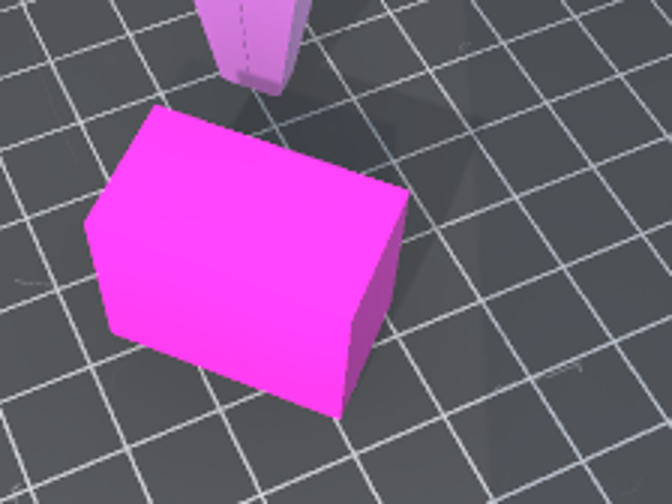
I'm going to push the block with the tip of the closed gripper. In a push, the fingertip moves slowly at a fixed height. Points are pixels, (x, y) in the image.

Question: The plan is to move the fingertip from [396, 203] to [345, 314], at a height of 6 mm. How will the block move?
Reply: It slides, and turns clockwise by about 25° (seen from above).
